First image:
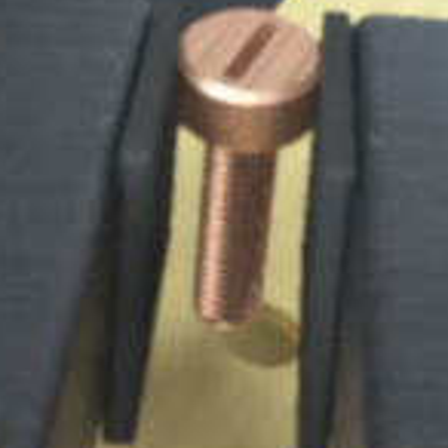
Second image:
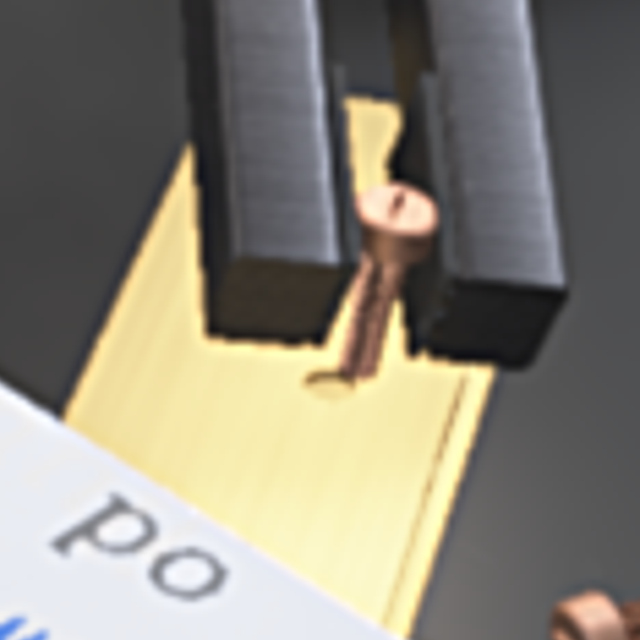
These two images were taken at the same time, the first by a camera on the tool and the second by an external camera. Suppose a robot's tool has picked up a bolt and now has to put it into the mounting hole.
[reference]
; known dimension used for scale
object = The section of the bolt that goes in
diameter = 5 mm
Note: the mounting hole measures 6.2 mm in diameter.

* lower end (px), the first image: [226, 305]
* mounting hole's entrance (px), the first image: [262, 334]
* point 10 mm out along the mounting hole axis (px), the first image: [296, 237]
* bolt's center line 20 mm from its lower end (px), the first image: [247, 89]
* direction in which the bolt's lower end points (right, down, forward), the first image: [-0.14, 0.79, 0.60]
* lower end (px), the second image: [357, 369]
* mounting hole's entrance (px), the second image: [330, 384]
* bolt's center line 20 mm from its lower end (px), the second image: [390, 230]
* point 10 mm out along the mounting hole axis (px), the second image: [332, 315]
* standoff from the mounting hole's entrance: 2.1 mm
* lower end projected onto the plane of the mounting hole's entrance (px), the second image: [357, 384]
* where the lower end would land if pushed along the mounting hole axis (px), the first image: [219, 325]
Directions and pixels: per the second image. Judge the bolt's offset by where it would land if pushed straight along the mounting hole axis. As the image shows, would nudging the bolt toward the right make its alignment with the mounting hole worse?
Yes
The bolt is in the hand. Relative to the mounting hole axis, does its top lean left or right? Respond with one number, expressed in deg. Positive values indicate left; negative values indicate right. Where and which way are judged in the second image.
-9
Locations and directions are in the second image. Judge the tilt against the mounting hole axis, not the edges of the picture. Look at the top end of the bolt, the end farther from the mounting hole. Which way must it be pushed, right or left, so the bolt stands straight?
Left
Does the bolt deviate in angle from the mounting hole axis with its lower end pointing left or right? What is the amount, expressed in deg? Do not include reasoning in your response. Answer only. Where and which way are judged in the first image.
right, 9°
